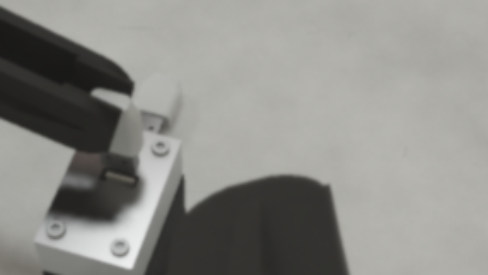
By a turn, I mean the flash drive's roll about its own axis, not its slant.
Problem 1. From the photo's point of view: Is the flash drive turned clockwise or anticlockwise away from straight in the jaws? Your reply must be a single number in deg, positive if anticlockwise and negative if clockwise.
0
